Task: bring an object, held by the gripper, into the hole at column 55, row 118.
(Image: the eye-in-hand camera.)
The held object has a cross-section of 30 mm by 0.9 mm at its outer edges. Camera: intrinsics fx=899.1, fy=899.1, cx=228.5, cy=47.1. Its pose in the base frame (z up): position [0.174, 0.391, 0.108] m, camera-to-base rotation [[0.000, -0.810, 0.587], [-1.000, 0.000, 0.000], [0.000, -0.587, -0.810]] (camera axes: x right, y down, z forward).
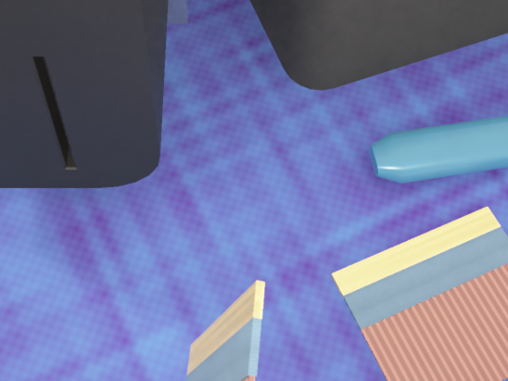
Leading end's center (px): (223, 316)
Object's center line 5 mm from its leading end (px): (219, 358)
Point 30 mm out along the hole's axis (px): (28, 323)
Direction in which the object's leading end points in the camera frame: [0.10, -0.83, 0.55]
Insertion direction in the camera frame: [0.00, -0.81, 0.59]
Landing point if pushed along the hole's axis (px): (224, 106)
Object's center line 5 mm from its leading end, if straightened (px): (223, 358)
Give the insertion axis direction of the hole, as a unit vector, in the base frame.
[1.00, 0.00, 0.00]
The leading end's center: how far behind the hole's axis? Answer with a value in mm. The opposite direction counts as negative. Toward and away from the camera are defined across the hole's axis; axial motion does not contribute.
-6.2
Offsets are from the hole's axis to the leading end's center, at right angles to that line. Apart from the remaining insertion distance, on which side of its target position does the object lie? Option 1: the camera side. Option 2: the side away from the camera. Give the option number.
1
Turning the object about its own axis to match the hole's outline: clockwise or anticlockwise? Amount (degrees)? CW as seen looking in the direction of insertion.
Anticlockwise, 16°
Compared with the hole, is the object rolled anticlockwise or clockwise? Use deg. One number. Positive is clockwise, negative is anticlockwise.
16
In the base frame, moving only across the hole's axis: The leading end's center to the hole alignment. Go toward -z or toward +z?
-z
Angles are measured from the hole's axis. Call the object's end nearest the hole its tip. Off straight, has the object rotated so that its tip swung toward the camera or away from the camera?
Toward the camera
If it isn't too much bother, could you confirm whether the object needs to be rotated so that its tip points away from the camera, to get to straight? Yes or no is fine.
Yes
